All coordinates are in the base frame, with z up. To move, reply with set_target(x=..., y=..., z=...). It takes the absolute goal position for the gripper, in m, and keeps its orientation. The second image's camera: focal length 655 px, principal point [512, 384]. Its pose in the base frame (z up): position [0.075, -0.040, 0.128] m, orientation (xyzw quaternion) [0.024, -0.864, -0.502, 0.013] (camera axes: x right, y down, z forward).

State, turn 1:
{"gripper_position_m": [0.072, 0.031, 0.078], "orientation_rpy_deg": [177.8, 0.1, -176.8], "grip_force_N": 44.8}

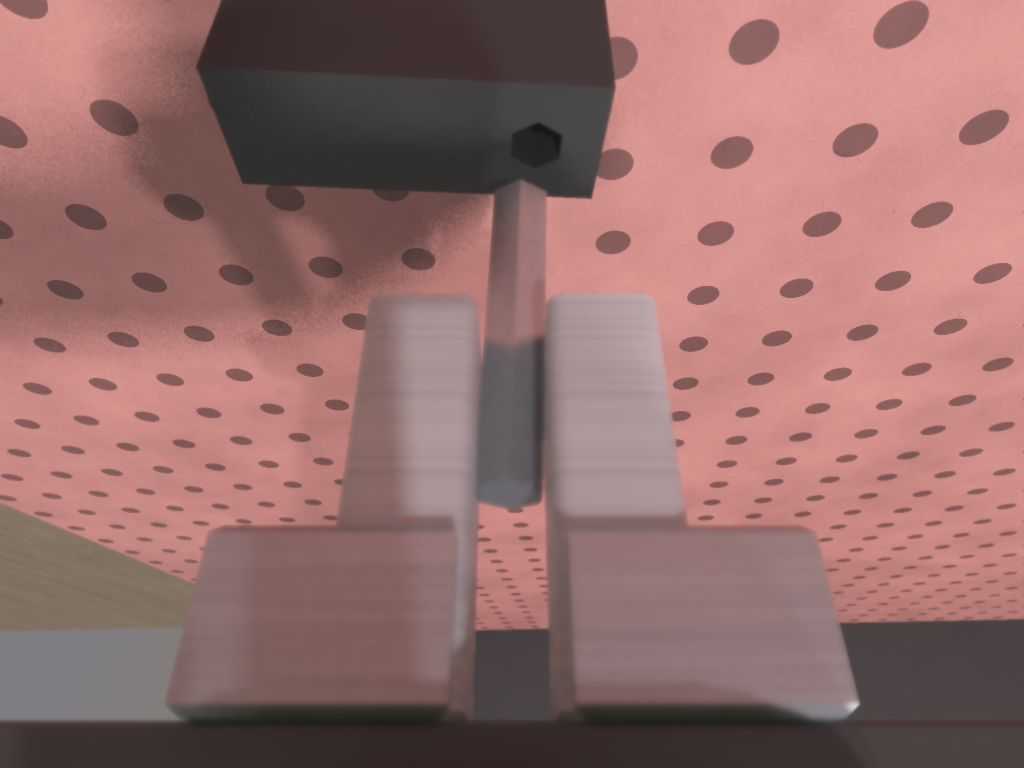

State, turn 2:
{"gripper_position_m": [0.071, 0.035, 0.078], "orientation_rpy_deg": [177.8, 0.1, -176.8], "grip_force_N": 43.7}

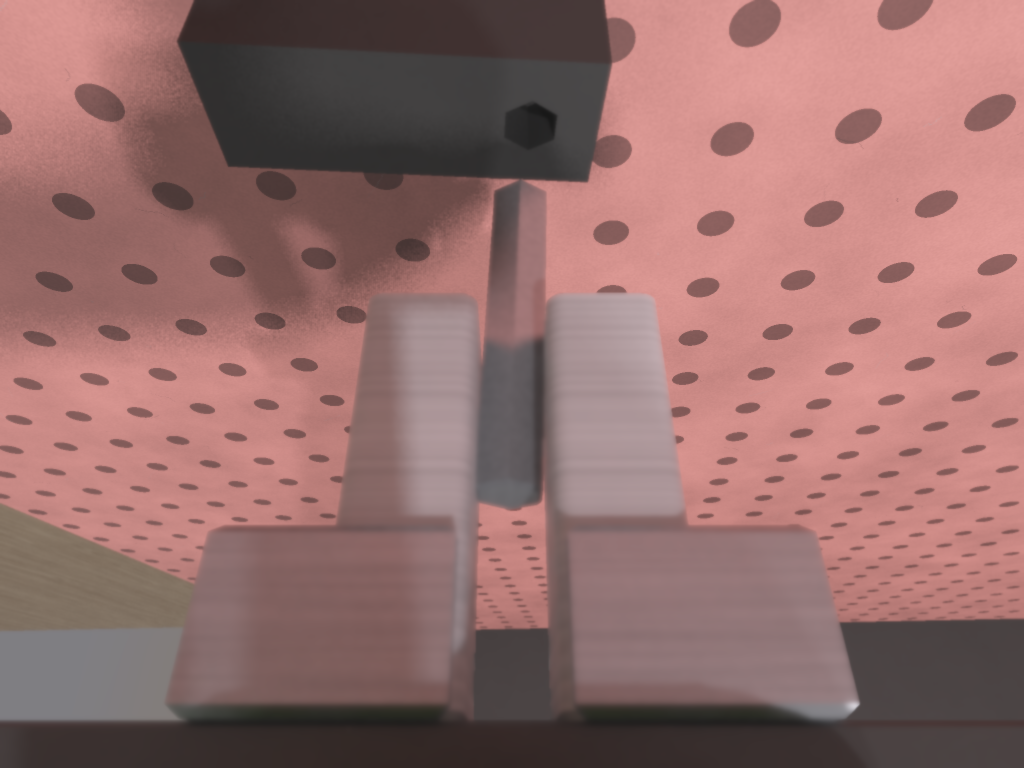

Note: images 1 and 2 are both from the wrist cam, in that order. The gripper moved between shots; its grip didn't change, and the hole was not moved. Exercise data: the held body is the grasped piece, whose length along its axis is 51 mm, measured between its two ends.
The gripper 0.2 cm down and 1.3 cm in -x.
set_target(x=0.058, y=0.035, z=0.076)
